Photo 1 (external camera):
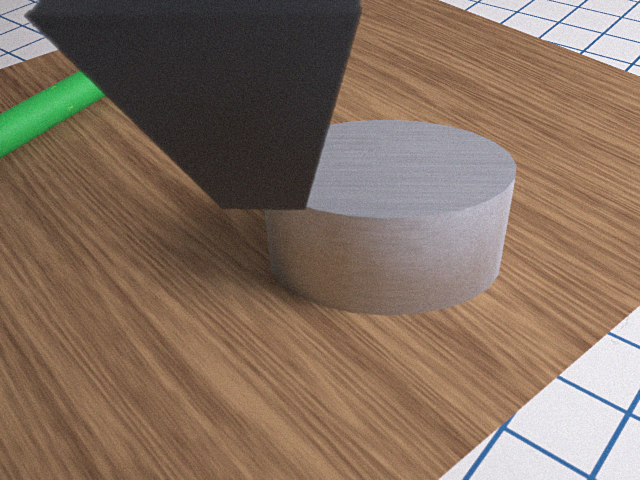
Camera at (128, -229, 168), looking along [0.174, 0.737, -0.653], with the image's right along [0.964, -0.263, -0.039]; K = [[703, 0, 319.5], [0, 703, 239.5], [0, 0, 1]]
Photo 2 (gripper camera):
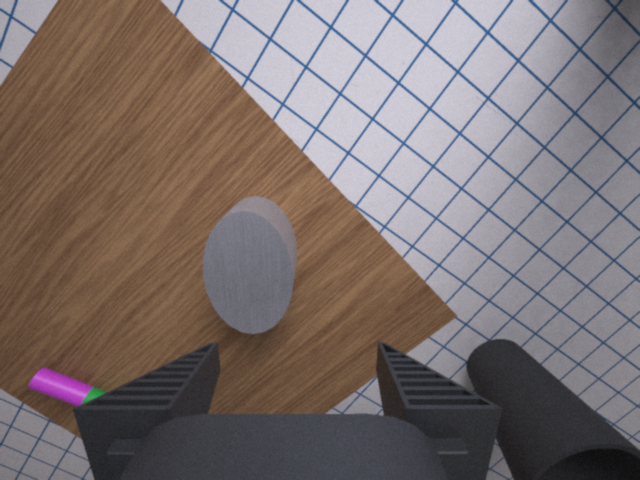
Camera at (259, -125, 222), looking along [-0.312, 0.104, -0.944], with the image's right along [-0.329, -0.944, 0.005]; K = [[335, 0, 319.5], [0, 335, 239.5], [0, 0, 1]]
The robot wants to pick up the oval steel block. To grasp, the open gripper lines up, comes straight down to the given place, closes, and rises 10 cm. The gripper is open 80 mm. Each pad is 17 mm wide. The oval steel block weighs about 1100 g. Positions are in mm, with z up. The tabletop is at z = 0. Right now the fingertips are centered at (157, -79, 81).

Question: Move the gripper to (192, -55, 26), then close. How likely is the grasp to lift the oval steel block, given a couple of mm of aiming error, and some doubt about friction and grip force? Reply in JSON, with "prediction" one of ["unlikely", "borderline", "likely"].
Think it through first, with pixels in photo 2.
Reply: Open fingertips: (186, 267) and (311, 267)
Their height above the table: 26 mm
Way in: clear.
The fingers overlap it by 14 mm from their tips.
Width at the pads: 53 mm
Once gripped, the pads press on it head-on.
Weight: about 1100 g
Center of mass: (254, 263), 1 mm horizontally from the middle of where it's gripped
The pads can hold that.
Answer: {"prediction": "likely"}

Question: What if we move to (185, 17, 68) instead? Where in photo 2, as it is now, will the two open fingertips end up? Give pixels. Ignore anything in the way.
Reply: (45, 349) and (191, 349)

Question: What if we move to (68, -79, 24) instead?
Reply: (291, 399) and (397, 399)
